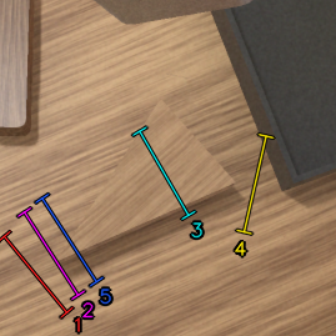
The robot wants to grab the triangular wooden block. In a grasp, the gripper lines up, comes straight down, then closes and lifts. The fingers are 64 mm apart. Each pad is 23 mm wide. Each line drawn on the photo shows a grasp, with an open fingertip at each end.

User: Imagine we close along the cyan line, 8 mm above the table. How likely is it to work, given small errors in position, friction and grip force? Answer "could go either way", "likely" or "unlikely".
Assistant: unlikely
